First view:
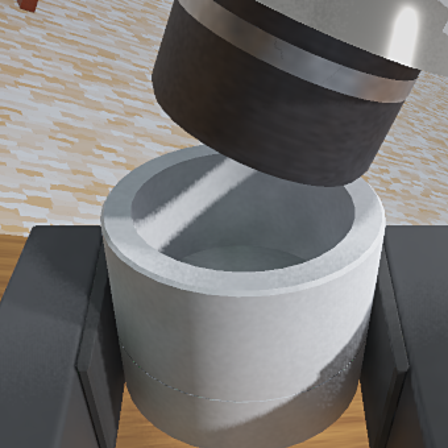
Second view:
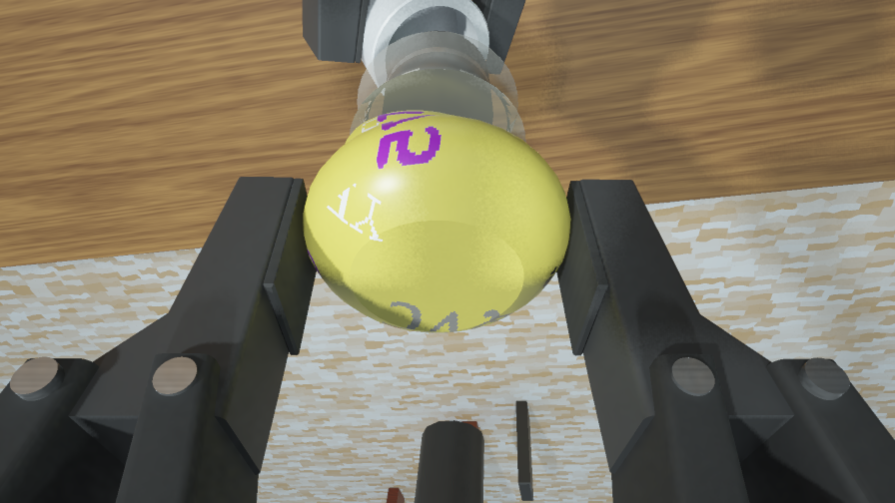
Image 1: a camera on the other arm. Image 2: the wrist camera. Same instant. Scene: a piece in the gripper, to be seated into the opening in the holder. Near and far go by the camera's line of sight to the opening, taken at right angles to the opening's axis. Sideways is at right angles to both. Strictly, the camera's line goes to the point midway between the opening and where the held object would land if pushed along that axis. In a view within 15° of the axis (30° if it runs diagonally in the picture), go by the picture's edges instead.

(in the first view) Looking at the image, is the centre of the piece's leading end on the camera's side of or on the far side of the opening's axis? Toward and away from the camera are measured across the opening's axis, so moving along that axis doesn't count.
far side
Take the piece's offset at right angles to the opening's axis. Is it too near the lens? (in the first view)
No
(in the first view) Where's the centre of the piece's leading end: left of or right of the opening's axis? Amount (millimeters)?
right, 1.7 mm
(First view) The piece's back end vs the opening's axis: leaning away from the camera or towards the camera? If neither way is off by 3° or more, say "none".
away
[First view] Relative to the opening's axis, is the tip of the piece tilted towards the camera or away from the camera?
towards
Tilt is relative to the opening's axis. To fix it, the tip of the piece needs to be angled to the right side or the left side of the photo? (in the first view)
It needs to be angled to the right side.
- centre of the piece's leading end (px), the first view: (259, 126)
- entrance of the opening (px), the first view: (242, 205)
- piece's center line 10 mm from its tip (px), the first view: (299, 30)
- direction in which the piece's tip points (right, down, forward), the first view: [-0.36, 0.74, 0.56]
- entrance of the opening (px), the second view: (432, 56)
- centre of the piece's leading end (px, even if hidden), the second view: (438, 78)
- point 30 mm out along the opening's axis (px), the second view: (483, 122)
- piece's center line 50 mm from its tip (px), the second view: (437, 224)
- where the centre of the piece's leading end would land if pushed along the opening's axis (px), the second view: (425, 61)
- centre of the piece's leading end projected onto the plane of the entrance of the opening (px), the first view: (258, 199)
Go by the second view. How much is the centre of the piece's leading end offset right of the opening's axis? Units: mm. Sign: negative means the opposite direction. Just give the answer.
-2.1
